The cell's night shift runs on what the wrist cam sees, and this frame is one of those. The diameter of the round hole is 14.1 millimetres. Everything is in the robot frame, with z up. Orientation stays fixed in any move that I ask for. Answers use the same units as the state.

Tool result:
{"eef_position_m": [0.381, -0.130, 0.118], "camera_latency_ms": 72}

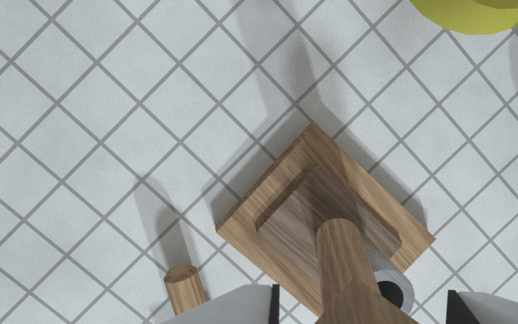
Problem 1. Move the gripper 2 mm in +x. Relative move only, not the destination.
[0.002, 0.000, 0.000]
